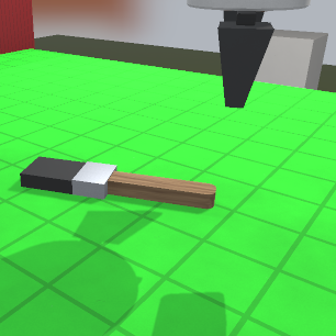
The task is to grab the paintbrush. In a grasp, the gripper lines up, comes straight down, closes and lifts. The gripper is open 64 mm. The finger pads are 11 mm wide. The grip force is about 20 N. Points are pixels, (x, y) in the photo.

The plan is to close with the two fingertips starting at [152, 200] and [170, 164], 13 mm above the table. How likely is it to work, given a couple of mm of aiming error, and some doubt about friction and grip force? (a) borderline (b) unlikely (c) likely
a
